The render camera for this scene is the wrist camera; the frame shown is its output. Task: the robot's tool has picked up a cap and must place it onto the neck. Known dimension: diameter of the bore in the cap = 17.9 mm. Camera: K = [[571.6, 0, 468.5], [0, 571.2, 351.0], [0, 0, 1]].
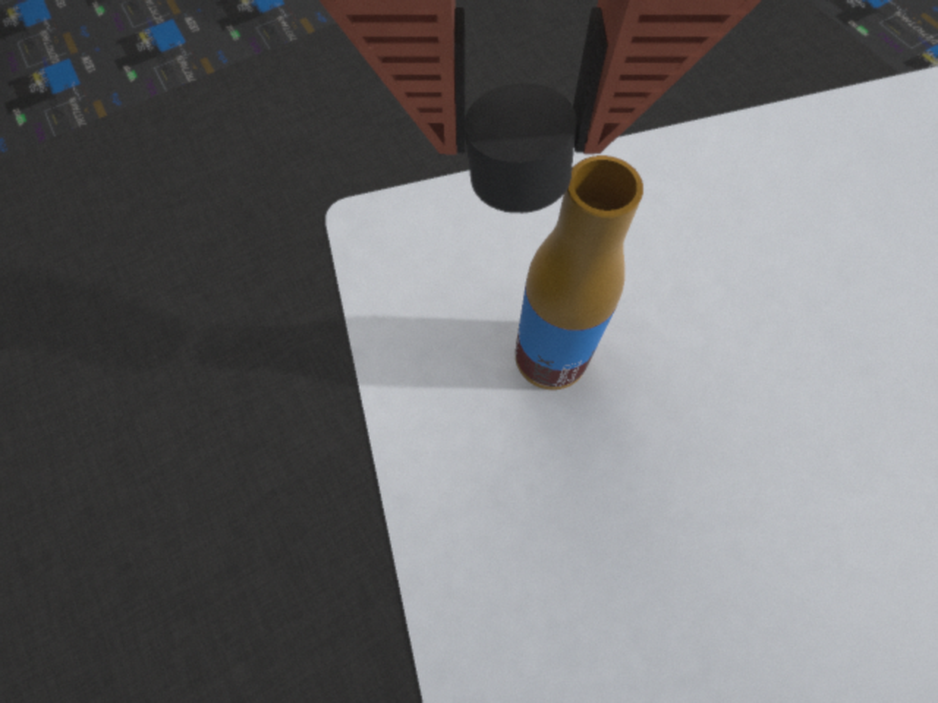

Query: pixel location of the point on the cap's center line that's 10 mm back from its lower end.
(520, 138)

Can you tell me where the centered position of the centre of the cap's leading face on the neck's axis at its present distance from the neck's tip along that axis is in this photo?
(606, 180)

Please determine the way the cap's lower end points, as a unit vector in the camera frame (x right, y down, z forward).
[0.09, 0.46, 0.88]

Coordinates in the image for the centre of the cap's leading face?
(520, 175)

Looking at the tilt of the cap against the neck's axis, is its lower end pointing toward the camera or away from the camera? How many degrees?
Toward, 4°

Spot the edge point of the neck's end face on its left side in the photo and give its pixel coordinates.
(567, 177)

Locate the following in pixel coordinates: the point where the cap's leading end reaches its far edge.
(529, 139)

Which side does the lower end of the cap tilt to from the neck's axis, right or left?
Right

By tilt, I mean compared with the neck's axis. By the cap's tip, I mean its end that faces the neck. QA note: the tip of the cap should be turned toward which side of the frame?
Left

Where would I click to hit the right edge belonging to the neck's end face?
(643, 191)

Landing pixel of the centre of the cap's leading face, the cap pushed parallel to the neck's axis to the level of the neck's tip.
(520, 179)

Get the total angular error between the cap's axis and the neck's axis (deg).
6°

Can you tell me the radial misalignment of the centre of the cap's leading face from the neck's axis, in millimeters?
18.3 mm
